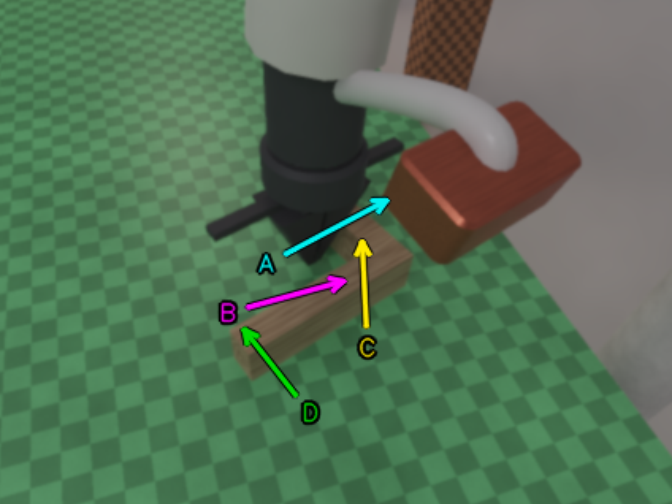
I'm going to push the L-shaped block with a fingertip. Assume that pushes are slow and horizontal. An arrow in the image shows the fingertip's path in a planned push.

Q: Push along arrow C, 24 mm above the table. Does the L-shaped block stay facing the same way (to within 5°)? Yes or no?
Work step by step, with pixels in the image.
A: The push goes from (366, 326) to (362, 241).
In the image, it goes mostly up.
The center of mass is at (330, 265). Projected to the push's height, it's at (331, 254).
The push's line passes right of the center of mass.
Pushing up, right of the center of mass, turns it counterclockwise.
Answer: No
